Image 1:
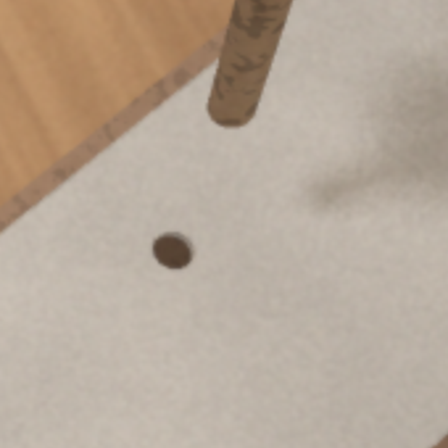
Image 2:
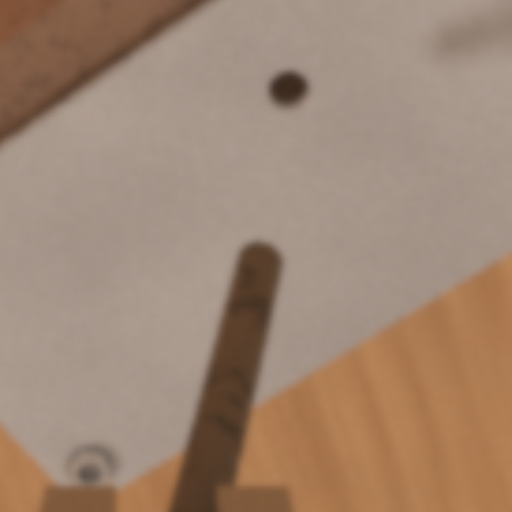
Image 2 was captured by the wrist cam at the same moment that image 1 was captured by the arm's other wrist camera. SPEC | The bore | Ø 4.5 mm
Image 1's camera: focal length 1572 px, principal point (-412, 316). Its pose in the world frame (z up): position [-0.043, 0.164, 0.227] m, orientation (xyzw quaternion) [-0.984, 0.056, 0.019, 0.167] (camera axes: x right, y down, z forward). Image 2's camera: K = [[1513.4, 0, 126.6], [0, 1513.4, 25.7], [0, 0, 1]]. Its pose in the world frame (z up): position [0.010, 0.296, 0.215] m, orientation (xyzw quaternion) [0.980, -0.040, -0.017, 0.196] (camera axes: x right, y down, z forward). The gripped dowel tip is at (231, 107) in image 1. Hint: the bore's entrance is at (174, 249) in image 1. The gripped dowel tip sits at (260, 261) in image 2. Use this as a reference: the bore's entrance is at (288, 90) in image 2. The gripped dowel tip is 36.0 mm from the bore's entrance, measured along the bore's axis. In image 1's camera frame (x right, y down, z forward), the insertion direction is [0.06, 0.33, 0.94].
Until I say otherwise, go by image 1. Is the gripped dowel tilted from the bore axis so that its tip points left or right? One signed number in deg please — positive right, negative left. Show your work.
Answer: Tip at (231, 107)
10 mm back along its center line: (247, 55)
If it were straight, that would be at (270, 53)
The difference has a component of 22.8 px left
At about 12.15 px/mm, that's 22.8 / 12.15 = 1.9 mm
Its rear end leans asin(1.9 / 10) = 11° that way, so its tip points right
Final answer: 11
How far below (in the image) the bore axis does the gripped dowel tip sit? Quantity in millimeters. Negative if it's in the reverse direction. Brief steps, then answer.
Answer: Tip at (231, 107), bore at (174, 249)
Gap along the axis ≈ 36.0 mm
Pushed straight in, it lands at (125, 253)
Its miss has a component of 3.2 px down in the image
Scale that way ≈ 8.42 px/mm
Offset = 3.2 / 8.42 = 0.4 mm
Final answer: 0.4
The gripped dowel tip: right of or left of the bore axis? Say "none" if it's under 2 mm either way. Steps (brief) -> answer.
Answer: Tip at (231, 107), bore at (174, 249)
Gap along the axis ≈ 36.0 mm
Pushed straight in, it lands at (125, 253)
Its miss has a component of 49.7 px left
Scale that way ≈ 9.12 px/mm
Offset = 49.7 / 9.12 = 5.4 mm
Final answer: Left
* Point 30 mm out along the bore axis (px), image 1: (269, 131)
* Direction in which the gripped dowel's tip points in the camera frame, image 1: [0.24, 0.32, 0.92]
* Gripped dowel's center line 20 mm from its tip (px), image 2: (228, 392)
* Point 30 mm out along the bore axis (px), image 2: (314, 225)
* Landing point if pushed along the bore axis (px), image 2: (240, 92)
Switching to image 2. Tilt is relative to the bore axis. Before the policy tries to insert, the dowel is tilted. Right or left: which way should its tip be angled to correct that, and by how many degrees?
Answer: Left, 11 degrees
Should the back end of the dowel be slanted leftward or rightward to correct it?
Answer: It should be slanted rightward.
